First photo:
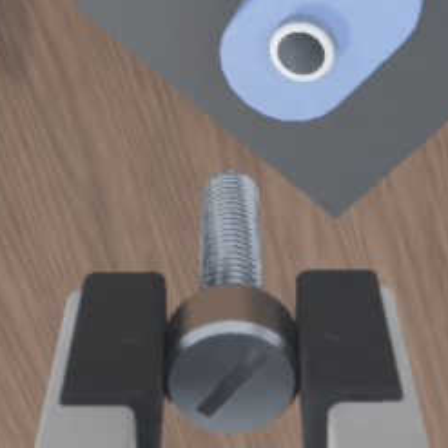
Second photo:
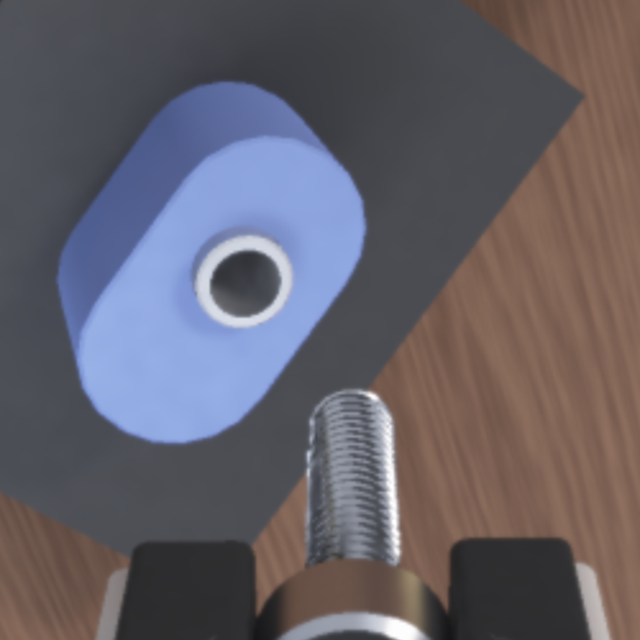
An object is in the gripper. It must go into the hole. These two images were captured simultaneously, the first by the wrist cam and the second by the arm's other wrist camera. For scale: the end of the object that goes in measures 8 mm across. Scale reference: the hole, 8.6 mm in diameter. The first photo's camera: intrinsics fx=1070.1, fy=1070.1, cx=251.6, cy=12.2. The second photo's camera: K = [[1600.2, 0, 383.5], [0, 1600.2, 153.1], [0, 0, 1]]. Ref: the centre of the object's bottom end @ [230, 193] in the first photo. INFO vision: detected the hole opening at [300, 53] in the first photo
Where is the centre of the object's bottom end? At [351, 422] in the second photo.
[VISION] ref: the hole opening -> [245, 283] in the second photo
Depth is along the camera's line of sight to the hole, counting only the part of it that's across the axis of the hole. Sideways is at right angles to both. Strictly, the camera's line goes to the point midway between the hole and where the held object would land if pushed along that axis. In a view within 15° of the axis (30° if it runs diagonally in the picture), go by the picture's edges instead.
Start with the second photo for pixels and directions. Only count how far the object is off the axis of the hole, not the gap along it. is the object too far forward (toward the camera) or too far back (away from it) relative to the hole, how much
too far forward, 0.7 mm
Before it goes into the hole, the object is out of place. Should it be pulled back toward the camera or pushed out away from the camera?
Pushed out
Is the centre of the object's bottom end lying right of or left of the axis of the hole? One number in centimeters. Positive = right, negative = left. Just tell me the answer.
0.25
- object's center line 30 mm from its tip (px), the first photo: [231, 330]
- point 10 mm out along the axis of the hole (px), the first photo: [289, 80]
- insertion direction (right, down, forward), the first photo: [0.24, -0.42, 0.88]
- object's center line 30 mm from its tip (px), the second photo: [352, 626]
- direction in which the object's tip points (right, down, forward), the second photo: [-0.02, -0.37, 0.93]
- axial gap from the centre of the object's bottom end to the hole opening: 4.10 cm
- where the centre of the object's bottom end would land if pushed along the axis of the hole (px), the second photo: [261, 268]
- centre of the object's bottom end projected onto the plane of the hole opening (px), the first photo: [289, 60]
